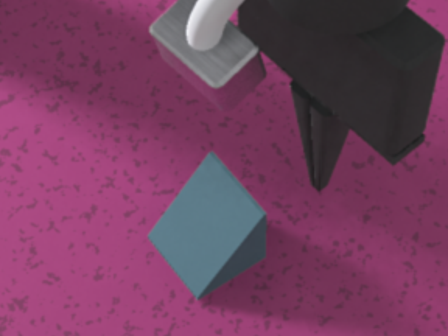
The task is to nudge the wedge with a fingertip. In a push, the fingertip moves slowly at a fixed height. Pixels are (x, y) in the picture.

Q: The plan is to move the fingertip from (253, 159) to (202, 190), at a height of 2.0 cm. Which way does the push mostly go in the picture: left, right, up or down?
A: left

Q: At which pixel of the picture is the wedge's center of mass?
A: (215, 226)

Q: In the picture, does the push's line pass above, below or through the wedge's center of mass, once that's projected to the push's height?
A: Above it

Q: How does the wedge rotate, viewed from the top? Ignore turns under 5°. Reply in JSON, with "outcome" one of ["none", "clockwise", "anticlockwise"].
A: {"outcome": "anticlockwise"}
